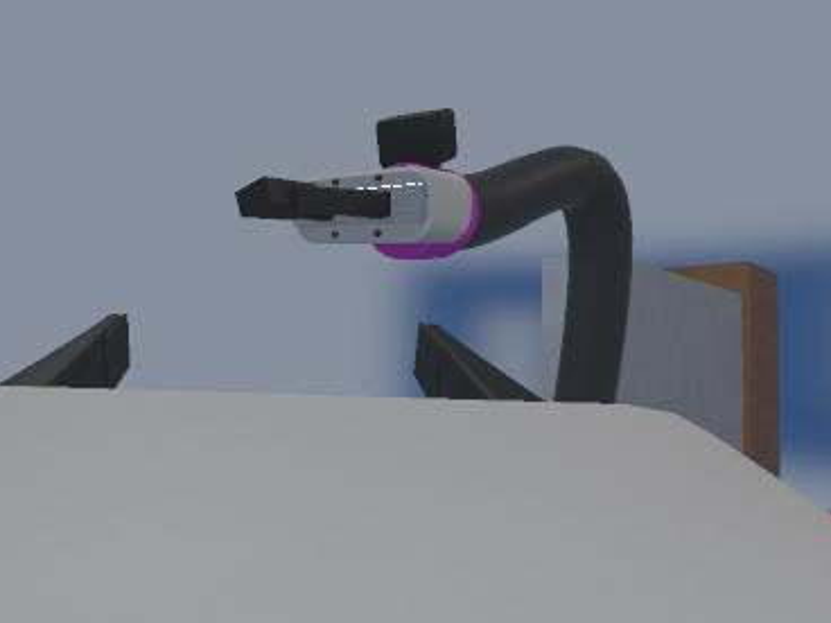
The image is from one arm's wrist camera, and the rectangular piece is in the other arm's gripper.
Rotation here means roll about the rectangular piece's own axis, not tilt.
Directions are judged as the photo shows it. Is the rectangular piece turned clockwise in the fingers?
no

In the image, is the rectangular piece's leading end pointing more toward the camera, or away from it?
toward
